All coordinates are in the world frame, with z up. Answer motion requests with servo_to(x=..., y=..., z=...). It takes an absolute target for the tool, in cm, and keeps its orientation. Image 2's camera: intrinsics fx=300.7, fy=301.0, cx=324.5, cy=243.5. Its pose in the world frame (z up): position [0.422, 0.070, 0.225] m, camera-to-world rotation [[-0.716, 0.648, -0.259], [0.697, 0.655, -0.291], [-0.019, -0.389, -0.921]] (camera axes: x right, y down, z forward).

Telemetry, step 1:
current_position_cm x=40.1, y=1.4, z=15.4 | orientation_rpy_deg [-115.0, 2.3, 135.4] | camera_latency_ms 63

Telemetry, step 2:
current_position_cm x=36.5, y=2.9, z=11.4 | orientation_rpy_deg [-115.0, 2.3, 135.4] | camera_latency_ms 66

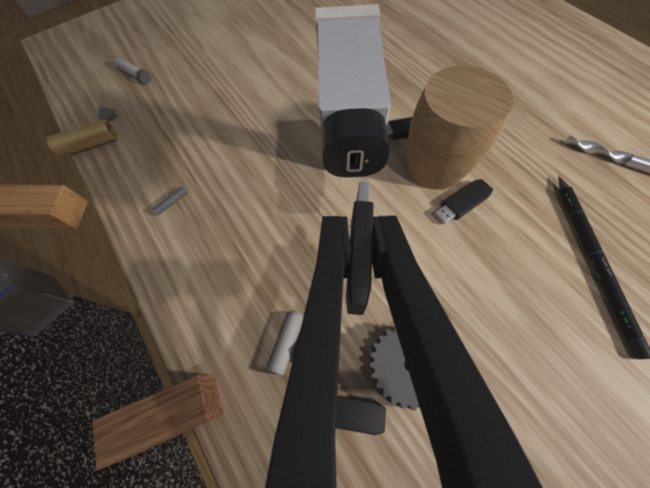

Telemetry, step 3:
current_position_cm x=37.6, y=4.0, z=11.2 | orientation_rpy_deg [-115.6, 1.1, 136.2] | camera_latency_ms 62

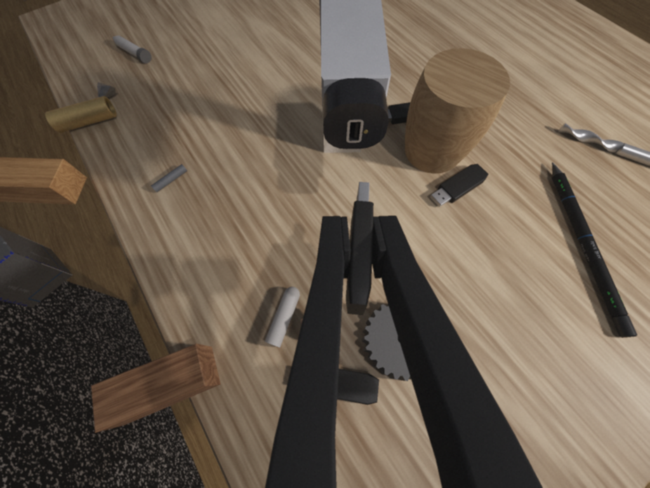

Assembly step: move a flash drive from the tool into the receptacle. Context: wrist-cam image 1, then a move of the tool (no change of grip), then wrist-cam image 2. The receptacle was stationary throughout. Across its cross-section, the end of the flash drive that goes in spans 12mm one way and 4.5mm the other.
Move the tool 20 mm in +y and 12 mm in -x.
servo_to(x=36.4, y=6.0, z=11.2)

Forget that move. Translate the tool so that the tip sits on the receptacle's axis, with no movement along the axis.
servo_to(x=37.7, y=3.9, z=11.2)

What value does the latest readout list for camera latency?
62 ms

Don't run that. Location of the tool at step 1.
x=40.1, y=1.4, z=15.4

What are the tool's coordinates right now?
x=37.6, y=4.0, z=11.2
